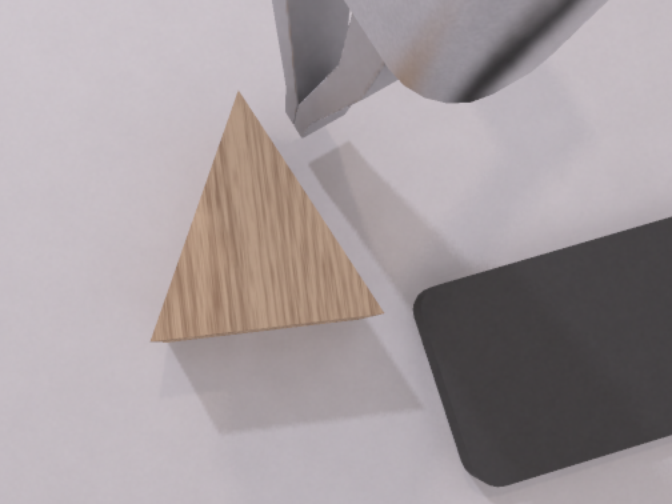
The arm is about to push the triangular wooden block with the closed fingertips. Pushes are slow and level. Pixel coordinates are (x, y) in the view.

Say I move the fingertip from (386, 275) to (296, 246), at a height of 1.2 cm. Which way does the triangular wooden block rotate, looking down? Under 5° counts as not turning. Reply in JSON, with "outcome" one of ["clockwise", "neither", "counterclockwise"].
{"outcome": "neither"}
